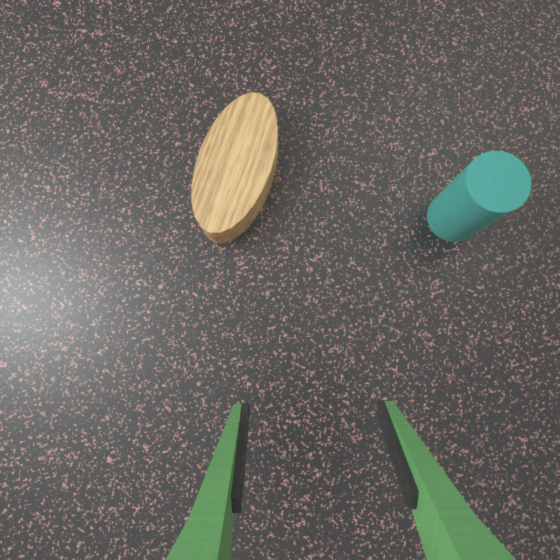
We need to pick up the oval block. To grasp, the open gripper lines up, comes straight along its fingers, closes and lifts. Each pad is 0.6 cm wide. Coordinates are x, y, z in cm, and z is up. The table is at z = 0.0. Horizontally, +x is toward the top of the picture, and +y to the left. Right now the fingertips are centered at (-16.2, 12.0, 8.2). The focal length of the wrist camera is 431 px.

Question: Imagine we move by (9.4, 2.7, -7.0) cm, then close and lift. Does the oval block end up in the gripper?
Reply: No.
